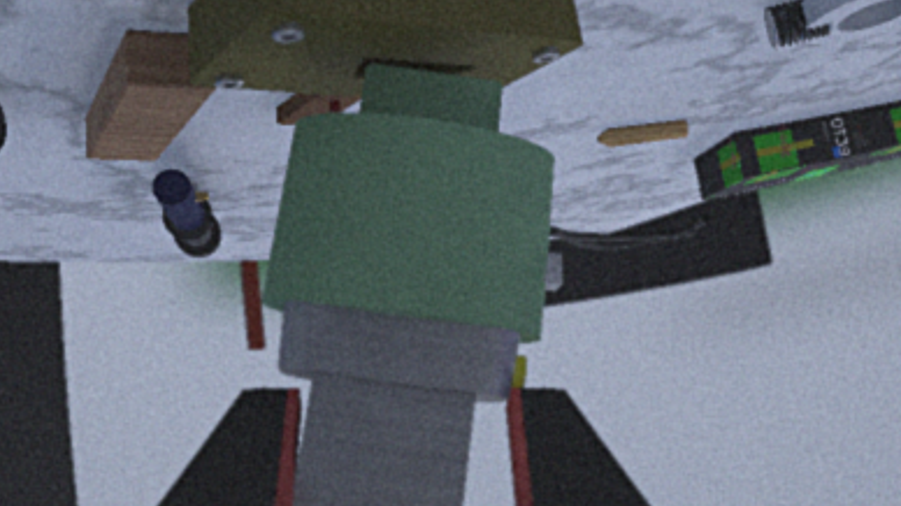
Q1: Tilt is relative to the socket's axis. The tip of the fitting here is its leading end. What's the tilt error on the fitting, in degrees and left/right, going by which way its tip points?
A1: 14° right
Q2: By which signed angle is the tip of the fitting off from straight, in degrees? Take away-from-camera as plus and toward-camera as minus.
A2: +9°
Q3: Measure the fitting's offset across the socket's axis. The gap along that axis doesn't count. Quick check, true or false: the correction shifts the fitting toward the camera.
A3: False
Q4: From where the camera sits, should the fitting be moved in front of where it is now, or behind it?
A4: behind
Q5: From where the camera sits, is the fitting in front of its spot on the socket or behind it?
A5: in front
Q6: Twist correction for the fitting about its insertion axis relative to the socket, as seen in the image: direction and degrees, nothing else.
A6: clockwise 28°
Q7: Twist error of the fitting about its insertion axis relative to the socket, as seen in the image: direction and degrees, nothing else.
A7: counterclockwise 28°
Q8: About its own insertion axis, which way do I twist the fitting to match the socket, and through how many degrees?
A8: Clockwise, through 28 degrees.
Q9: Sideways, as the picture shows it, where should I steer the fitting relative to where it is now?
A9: Further left
